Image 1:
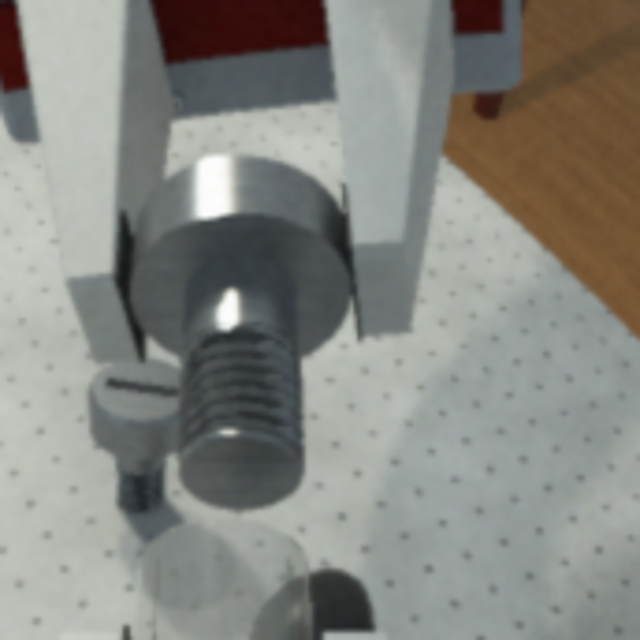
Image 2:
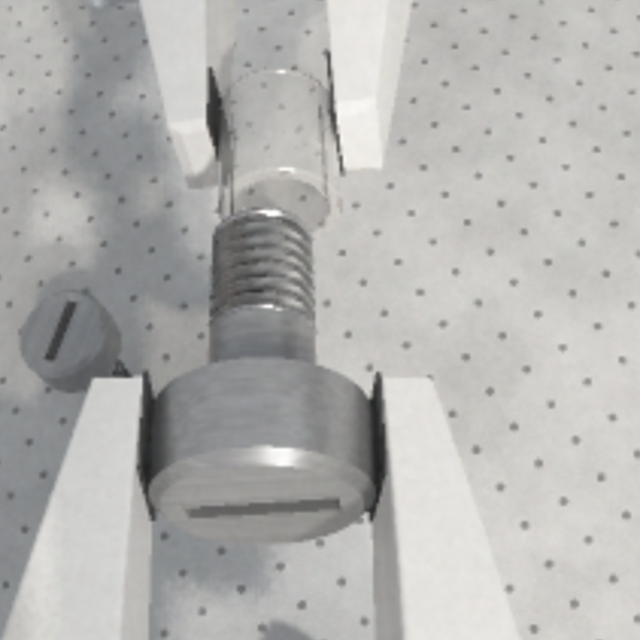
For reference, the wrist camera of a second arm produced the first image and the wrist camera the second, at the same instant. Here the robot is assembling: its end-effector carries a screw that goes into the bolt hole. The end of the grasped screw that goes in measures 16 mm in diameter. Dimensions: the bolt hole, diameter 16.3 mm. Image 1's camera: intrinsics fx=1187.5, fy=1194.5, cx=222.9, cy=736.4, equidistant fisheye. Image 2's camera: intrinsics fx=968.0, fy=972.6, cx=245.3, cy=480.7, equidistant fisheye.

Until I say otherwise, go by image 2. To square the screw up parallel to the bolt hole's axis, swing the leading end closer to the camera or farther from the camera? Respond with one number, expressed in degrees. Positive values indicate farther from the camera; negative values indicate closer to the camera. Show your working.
Leading end at (262, 237)
30 mm back along its center line: (262, 406)
If it were straight, that would be at (264, 406)
The difference has a component of 0.0 px farther from the camera
At about 3.46 px/mm, that's 0.0 / 3.46 = 0.0 mm
Its tail end leans asin(0.0 / 30) = 0° that way
Final answer: 0

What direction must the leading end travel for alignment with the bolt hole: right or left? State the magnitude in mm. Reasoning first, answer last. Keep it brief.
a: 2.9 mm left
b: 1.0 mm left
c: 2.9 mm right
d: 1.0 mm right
Leading end at (262, 237), bolt hole at (279, 210)
Gap along the axis ≈ 9.6 mm
Pushed straight in, it lands at (261, 191)
Its miss has a component of 17.6 px left
Scale that way ≈ 6.14 px/mm
Offset = 17.6 / 6.14 = 2.9 mm
Final answer: c

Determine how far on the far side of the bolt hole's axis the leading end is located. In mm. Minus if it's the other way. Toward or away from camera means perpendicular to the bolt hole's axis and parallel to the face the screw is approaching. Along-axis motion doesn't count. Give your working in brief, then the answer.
Image 2: leading end at (262, 237), bolt hole at (279, 210)
Image 1: leading end at (241, 475), bolt hole at (223, 566)
Let g be the gap along the axis, d the offset away from image 2's camera, and s the offset to the right in image 2
s ≈ -2.9 mm
In image 2 it looks 4.1 mm out along the axis: 0.76 g + 0.65 d + 0.01 s = 4.1
In image 1 it looks 10.9 mm out along the axis: 0.83 g - 0.55 d - 0.08 s = 10.9
Solving: g = 9.6 mm, d = -4.9 mm
Final answer: -4.9
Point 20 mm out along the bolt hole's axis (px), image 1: (223, 437)
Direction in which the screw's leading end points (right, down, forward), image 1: [-0.01, 0.90, -0.43]
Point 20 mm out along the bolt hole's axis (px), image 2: (282, 310)
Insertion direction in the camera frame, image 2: [0.00, -0.91, 0.41]
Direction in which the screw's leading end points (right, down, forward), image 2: [0.01, -0.91, 0.41]
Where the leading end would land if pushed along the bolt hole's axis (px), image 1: (241, 540)

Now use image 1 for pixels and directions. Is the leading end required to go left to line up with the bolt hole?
Yes

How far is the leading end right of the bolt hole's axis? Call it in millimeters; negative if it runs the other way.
+2.2
